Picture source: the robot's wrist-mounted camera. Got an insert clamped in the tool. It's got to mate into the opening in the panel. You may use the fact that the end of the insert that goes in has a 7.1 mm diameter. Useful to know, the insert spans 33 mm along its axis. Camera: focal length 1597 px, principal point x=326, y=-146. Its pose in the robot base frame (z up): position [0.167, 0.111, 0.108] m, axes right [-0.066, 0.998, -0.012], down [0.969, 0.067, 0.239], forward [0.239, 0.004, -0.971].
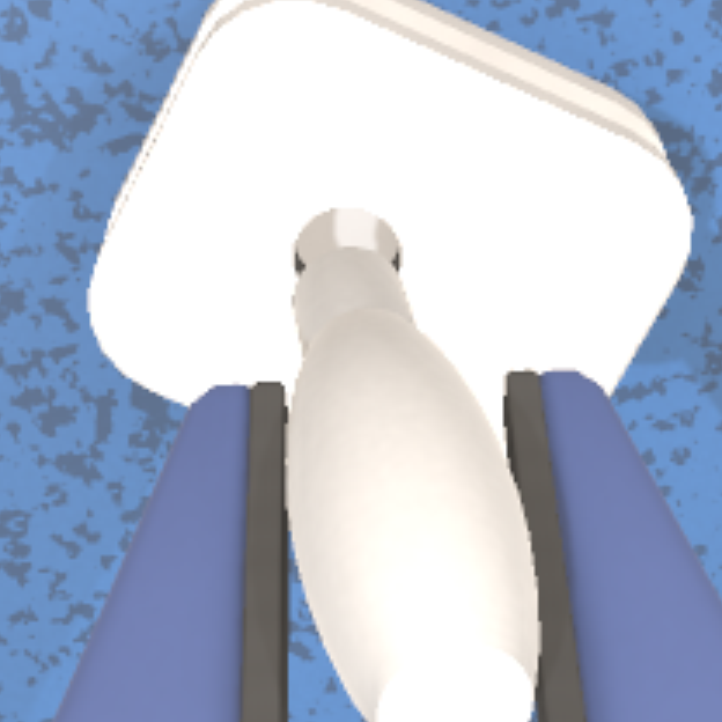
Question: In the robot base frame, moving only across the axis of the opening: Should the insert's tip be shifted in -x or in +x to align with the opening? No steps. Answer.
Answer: +x

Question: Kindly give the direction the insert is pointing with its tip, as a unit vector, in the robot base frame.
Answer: [-0.04, -0.14, -0.99]

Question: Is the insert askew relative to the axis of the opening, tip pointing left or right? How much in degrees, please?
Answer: Left, 8°

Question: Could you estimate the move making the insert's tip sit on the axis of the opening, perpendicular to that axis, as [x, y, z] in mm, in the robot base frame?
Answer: [0.7, 0.1, 0.0]

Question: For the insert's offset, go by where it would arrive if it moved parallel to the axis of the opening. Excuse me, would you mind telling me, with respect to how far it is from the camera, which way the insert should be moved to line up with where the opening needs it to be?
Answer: Farther from the camera

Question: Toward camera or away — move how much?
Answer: 1 mm away from the camera.

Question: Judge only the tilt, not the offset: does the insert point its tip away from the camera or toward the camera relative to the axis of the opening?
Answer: Toward

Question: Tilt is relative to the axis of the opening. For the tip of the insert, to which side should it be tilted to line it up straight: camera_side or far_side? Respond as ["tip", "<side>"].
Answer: ["tip", "far_side"]

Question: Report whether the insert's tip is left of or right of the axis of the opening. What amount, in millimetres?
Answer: 0 mm

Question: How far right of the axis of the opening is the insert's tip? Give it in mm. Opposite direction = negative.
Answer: 0

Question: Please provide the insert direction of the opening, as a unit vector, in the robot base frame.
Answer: [0.00, 0.00, -1.00]

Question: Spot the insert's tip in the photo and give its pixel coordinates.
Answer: x=347, y=294

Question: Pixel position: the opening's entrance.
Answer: x=346, y=256

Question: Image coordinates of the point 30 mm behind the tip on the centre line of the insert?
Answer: x=440, y=653

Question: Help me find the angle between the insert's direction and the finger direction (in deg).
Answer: 22°

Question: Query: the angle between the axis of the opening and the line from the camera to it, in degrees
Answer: 28°

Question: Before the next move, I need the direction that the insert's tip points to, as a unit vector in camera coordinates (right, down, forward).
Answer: [-0.13, -0.28, 0.95]

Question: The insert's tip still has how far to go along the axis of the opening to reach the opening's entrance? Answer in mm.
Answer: 6 mm

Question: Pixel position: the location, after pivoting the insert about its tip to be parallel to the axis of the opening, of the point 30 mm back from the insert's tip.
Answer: x=347, y=632

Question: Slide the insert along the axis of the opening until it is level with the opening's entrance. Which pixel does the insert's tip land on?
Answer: x=346, y=246
